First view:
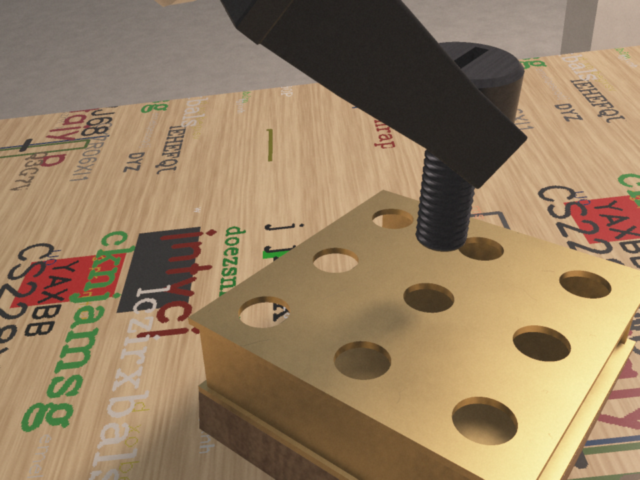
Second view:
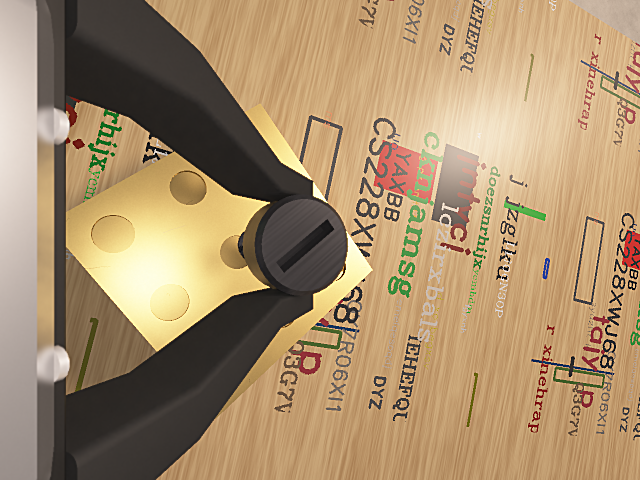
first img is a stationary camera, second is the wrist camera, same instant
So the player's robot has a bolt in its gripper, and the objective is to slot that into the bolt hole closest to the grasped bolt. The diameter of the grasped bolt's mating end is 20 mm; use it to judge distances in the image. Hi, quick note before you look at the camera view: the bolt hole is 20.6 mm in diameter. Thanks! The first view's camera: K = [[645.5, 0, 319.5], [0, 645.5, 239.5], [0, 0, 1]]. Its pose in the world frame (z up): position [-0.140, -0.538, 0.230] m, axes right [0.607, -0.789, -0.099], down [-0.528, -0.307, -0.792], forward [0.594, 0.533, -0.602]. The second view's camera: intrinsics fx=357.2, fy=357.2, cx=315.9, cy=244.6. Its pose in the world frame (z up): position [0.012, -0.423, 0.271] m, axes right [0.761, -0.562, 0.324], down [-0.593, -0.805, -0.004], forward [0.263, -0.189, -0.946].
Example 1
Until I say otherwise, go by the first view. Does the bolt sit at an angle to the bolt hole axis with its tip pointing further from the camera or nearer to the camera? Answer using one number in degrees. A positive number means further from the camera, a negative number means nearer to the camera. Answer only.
+5
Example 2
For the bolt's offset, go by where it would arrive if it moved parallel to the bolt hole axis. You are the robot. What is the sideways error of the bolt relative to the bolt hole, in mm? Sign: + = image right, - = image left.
+2.6 mm
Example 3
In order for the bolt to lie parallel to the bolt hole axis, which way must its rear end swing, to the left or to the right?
left
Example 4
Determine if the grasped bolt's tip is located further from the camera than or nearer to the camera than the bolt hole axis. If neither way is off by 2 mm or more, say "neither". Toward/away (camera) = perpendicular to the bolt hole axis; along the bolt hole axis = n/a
further
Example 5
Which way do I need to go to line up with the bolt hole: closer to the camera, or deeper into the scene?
Closer to the camera.
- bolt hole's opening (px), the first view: (428, 297)
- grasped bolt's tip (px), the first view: (440, 238)
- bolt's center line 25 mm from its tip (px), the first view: (448, 182)
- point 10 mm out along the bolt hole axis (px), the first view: (430, 277)
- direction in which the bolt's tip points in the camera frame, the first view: [0.00, 0.81, 0.59]
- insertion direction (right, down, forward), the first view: [0.01, 0.86, 0.51]
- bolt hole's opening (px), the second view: (237, 252)
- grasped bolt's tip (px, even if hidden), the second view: (255, 245)
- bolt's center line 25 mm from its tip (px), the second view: (268, 245)
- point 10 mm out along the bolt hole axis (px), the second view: (241, 251)
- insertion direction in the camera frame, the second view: [-0.43, 0.09, 0.90]
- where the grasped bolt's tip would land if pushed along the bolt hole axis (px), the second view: (243, 248)
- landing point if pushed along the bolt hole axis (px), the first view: (435, 292)
